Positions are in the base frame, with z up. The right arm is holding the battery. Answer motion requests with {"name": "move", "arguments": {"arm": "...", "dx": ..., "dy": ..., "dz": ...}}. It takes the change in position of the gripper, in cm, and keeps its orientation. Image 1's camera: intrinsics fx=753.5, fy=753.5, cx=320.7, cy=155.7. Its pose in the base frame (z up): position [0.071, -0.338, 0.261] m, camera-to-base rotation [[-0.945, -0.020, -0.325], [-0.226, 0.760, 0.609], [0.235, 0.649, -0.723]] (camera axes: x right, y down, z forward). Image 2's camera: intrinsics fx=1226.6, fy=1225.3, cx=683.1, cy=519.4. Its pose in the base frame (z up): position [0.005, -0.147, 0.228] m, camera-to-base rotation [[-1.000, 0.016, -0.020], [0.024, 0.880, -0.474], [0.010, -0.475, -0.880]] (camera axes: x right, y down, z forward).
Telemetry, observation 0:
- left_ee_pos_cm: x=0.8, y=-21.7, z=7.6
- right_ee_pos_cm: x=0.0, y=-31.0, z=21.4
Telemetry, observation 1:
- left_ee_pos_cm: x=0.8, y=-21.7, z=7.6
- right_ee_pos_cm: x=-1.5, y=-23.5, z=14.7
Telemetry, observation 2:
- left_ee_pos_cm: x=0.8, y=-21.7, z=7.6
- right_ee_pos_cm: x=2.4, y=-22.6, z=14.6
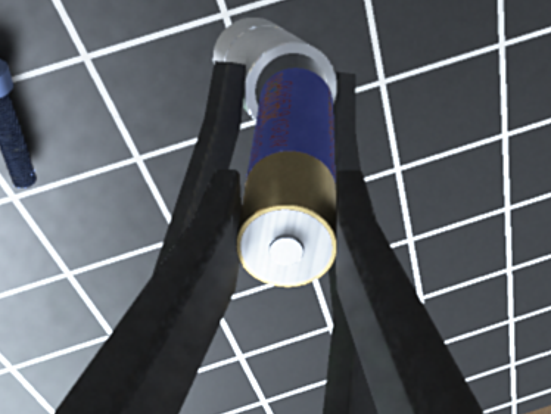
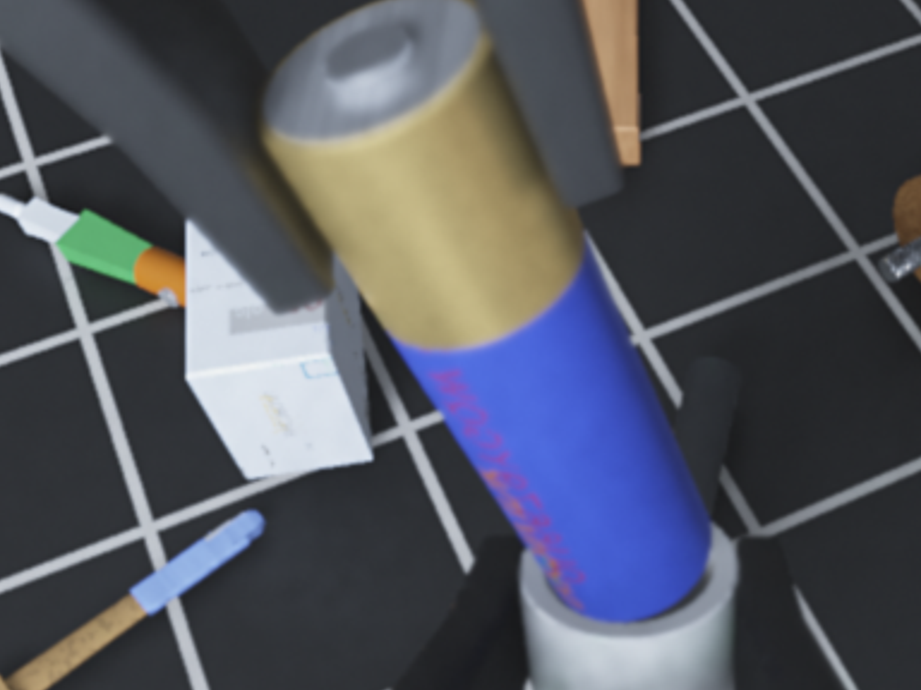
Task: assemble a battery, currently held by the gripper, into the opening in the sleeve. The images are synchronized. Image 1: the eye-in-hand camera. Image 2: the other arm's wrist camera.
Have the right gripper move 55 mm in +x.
{"name": "move", "arguments": {"arm": "right", "dx": 5.5, "dy": 0.0, "dz": 0.0}}
